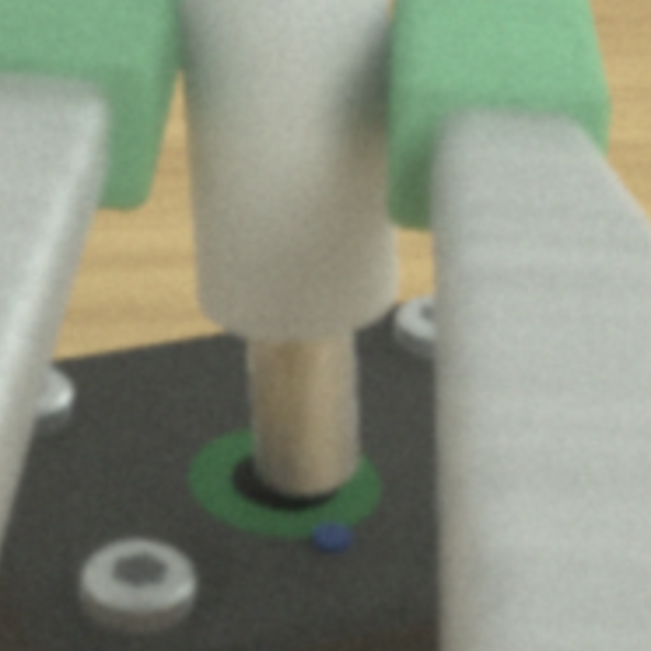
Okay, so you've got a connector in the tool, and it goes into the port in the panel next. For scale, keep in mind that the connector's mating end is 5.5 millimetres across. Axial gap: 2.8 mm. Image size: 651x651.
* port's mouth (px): [285, 480]
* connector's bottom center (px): [307, 475]
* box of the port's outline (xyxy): [229, 449, 339, 513]
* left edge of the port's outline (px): [229, 475]
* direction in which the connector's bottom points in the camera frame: [0.03, 0.96, 0.29]
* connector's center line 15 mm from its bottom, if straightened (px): [334, 219]
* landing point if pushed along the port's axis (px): [302, 520]
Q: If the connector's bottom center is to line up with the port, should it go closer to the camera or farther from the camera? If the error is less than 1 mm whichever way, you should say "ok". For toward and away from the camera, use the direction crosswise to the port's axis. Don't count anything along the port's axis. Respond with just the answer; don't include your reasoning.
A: farther
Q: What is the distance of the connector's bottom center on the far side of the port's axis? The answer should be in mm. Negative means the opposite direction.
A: -4
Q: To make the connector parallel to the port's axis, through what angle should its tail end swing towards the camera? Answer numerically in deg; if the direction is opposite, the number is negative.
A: -0.5
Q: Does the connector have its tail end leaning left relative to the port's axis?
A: yes
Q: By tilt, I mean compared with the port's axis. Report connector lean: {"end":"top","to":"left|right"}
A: {"end":"top","to":"left"}
